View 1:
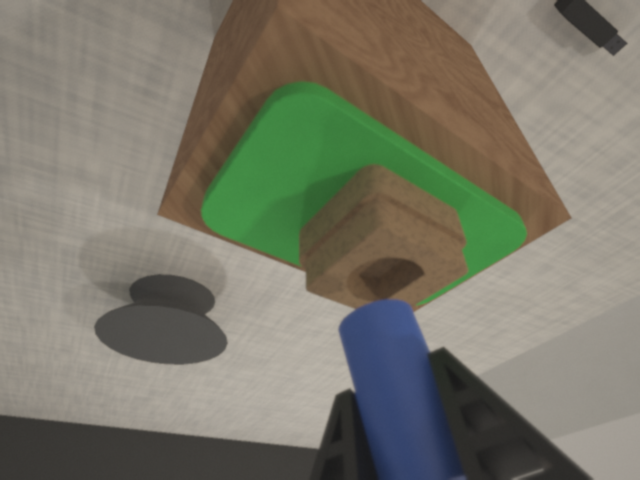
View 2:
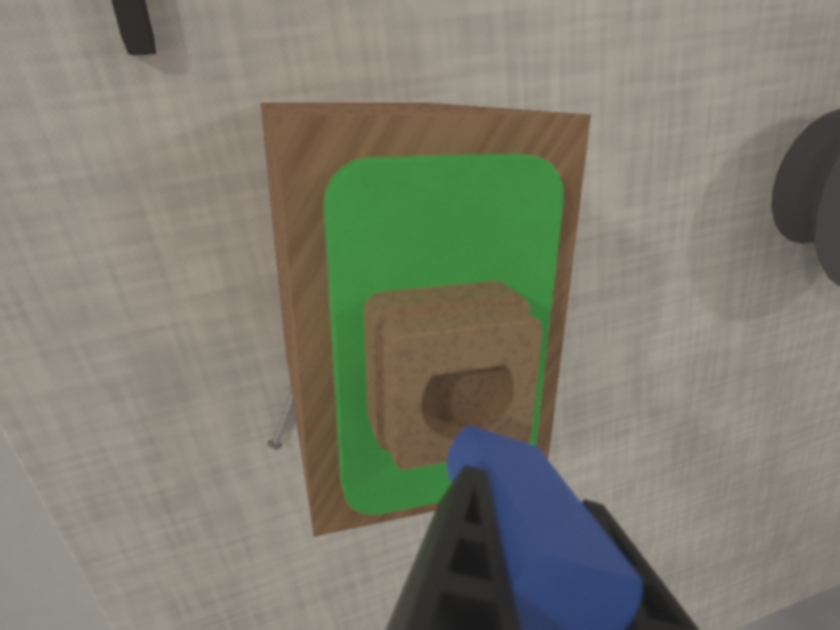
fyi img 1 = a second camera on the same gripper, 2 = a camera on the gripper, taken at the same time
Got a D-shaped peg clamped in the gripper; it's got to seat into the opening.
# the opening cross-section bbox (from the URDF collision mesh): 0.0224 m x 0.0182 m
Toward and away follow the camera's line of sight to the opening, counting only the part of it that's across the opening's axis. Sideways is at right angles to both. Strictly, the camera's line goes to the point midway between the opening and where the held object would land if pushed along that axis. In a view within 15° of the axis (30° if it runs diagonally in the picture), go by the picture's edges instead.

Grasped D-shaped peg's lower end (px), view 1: (375, 321)
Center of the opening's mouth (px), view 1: (385, 281)
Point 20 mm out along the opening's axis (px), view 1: (395, 346)
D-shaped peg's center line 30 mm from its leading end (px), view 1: (418, 446)
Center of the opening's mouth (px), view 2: (468, 397)
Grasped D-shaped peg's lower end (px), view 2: (493, 459)
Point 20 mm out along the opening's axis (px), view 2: (506, 450)
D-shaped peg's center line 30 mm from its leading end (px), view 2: (551, 560)
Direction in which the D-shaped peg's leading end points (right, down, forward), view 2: [-0.16, -0.25, 0.95]
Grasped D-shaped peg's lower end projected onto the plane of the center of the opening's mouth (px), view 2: (466, 420)
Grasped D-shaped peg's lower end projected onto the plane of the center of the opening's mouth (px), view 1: (369, 274)

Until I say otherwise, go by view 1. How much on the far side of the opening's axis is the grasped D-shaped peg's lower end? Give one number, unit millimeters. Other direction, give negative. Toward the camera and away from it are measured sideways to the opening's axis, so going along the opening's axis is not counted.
-4.5

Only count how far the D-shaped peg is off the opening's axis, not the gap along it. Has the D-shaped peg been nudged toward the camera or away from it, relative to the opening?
Toward it

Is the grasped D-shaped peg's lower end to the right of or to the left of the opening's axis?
Left

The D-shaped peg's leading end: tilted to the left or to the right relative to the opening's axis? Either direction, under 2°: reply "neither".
Left

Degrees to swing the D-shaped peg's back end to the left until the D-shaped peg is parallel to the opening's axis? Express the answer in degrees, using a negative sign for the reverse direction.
11

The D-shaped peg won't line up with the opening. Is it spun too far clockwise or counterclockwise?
It's spun 23° too far clockwise.

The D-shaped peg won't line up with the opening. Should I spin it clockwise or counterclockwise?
Spin it 23° counterclockwise.
